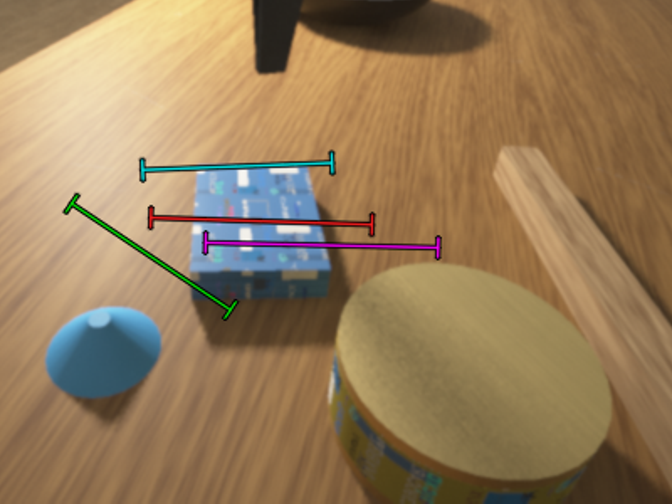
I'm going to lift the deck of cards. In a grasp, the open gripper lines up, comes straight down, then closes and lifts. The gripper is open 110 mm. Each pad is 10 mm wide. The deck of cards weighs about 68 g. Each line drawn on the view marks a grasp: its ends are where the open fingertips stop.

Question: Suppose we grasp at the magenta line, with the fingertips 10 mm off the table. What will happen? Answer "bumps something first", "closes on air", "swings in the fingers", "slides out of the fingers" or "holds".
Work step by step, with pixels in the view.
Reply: Open fingertips: [205, 242] and [438, 247]
Way in: a finger hits the deck of cards at [201, 238].
Answer: bumps something first
